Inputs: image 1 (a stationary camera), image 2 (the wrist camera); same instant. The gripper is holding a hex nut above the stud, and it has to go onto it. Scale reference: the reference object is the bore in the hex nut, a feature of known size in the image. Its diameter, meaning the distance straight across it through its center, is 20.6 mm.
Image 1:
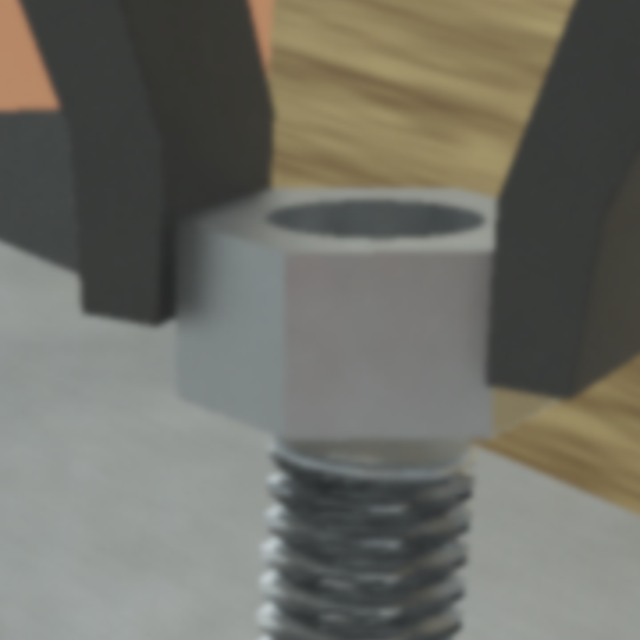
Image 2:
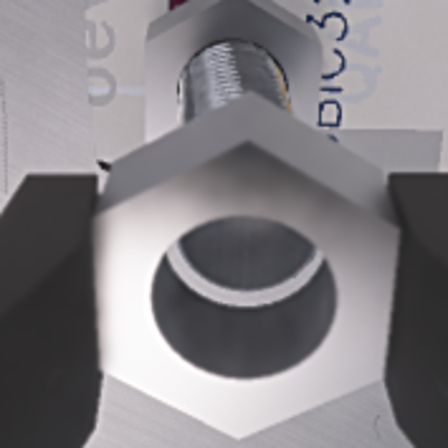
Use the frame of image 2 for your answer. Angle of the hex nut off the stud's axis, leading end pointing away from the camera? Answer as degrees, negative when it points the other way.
-1
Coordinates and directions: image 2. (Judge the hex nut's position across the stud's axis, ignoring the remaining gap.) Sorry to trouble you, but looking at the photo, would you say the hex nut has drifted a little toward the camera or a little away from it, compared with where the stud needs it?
toward
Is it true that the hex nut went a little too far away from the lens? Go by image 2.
No
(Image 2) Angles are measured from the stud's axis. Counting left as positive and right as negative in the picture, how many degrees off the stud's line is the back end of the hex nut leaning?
4°
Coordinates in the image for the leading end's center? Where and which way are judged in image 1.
(374, 397)
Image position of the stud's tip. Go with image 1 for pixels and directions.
(374, 438)
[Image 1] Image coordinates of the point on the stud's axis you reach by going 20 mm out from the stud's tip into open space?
(390, 228)
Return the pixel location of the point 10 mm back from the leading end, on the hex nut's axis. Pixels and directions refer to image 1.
(375, 292)
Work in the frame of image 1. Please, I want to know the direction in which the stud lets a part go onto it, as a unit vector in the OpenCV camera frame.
[-0.08, 0.99, 0.15]
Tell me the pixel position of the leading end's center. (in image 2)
(245, 234)
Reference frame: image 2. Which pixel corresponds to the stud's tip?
(248, 227)
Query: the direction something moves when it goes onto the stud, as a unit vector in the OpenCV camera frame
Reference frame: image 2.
[-0.03, -0.44, 0.90]
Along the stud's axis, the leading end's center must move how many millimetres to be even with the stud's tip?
3.6 mm
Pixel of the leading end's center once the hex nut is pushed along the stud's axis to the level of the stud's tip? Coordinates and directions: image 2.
(243, 222)
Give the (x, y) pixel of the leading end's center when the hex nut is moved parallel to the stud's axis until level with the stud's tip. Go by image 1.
(371, 435)
